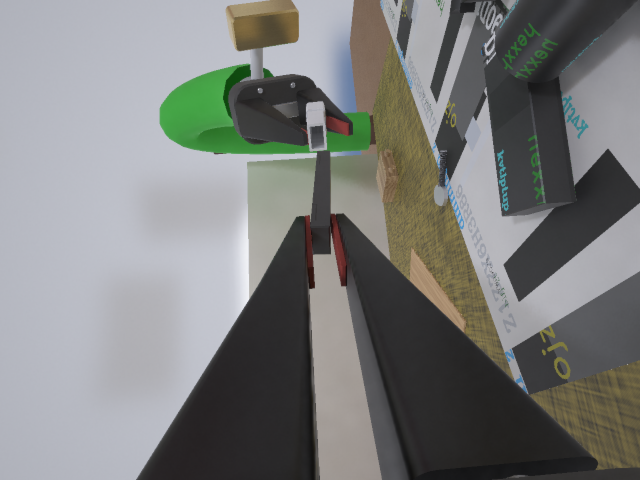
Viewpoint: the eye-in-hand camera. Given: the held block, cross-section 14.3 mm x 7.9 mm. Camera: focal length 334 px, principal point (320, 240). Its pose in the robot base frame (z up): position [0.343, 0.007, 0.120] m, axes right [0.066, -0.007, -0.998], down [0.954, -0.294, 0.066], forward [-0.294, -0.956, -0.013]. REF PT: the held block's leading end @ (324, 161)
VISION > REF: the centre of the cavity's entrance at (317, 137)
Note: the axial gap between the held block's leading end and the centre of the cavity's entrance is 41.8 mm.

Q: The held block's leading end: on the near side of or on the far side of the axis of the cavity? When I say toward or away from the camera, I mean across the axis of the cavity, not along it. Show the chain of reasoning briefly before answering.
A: Tip at (324, 161), cavity at (317, 137)
Gap along the axis ≈ 41.8 mm
Pushed straight in, it lands at (322, 142)
Its miss has a component of 5.3 px to the far side
Scale that way ≈ 1.39 px/mm
Offset = 5.3 / 1.39 = 3.8 mm
Answer: Far side
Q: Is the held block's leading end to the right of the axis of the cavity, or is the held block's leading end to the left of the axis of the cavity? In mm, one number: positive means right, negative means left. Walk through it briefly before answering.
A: Tip at (324, 161), cavity at (317, 137)
Gap along the axis ≈ 41.8 mm
Pushed straight in, it lands at (322, 142)
Its miss has a component of 4.9 px right
Scale that way ≈ 1.38 px/mm
Offset = 4.9 / 1.38 = 3.6 mm
Answer: 3.6
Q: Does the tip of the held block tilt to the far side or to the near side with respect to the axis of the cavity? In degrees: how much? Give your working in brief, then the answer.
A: Tip at (324, 161)
50 mm back along its center line: (322, 199)
If it were straight, that would be at (327, 195)
The difference has a component of 3.9 px to the far side
At about 1.84 px/mm, that's 3.9 / 1.84 = 2.1 mm
Its back end leans asin(2.1 / 50) = 2° that way, so its tip points to the near side
Answer: Near side, 2°
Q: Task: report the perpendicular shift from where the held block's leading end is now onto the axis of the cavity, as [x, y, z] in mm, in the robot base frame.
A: [-2.5, 2.8, 3.6]
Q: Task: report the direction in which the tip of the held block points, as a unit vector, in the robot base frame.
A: [-0.78, -0.62, -0.07]
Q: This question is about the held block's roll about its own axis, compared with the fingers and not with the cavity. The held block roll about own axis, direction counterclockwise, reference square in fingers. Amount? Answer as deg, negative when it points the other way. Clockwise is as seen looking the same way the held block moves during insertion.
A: 0
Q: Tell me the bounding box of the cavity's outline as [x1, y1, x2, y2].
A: [309, 125, 324, 148]
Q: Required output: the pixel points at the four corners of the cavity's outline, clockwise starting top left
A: (309, 126), (322, 125), (324, 147), (311, 148)
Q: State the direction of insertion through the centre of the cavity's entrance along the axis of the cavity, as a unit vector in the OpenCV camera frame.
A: [-0.02, -0.53, 0.85]
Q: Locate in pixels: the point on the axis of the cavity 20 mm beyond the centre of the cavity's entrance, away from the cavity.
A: (317, 145)
